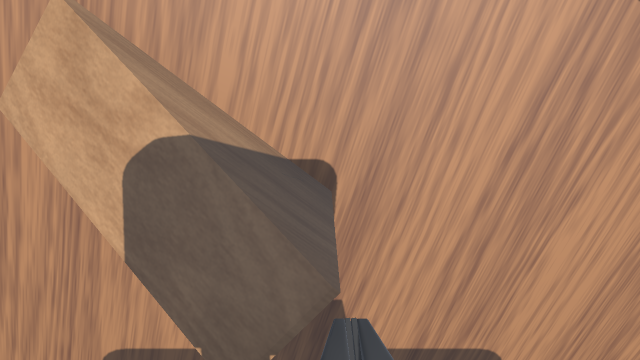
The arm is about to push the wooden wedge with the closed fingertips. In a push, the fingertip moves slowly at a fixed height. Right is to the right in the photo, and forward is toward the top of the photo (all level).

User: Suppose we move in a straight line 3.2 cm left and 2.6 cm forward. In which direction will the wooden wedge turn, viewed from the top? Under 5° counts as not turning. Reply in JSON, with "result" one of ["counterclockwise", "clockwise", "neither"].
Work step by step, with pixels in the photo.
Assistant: The push goes from [350, 324] to [220, 243].
In the photo, it goes mostly left.
The center of mass is at [199, 198]. Projected to the push's height, it's at [186, 220].
The push's line passes through the center of mass.
Pushing left, through the center of mass, slides it with almost no turn.
Answer: {"result": "neither"}

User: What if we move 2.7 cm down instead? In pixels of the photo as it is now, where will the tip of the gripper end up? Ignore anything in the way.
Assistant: [343, 265]

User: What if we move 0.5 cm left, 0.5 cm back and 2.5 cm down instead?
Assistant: [327, 282]

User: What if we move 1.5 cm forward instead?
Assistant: [352, 277]
